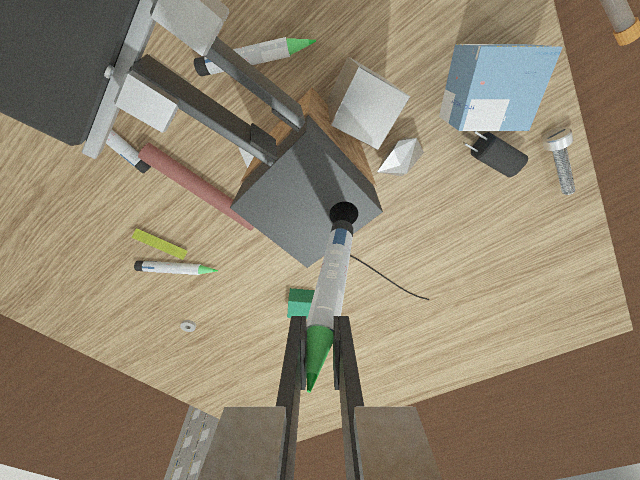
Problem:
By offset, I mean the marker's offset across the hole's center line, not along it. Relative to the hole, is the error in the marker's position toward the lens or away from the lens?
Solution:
Away from the lens

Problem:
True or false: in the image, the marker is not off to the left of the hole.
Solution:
False

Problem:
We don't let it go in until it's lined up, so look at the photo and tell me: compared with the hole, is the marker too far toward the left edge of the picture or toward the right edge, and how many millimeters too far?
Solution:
Toward the left edge, 1.8 mm

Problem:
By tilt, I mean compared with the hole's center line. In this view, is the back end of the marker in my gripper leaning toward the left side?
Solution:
Yes
